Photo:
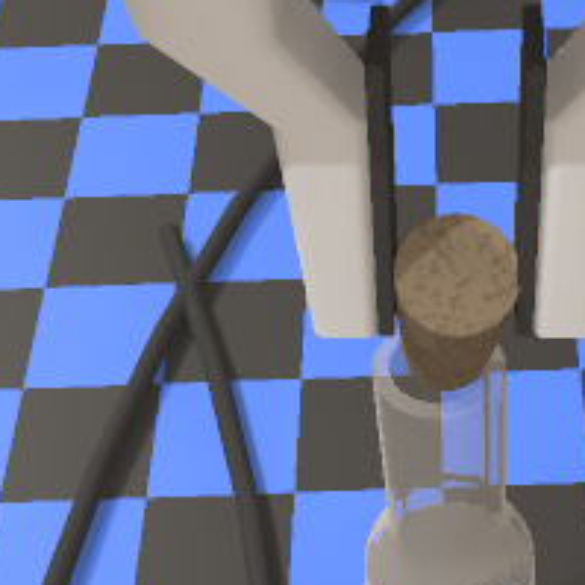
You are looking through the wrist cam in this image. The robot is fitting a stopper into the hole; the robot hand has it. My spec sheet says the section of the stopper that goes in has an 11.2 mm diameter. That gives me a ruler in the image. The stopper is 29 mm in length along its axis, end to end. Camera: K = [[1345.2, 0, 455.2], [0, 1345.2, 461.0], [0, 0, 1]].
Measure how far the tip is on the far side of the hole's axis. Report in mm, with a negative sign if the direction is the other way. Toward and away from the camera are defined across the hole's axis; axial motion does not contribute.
0
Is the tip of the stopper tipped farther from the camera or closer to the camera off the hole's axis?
farther
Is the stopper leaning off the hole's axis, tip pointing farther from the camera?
yes
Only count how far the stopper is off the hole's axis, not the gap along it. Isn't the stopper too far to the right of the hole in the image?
Yes
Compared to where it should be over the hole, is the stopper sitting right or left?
right
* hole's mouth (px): [438, 364]
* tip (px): [446, 347]
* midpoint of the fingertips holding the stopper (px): [455, 301]
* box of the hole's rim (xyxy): [389, 327, 488, 402]
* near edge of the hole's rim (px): [440, 402]
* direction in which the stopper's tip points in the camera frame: [-0.04, 0.15, 0.99]
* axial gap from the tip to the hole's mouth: 3 mm
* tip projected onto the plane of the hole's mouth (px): [447, 362]
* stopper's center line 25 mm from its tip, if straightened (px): [438, 180]
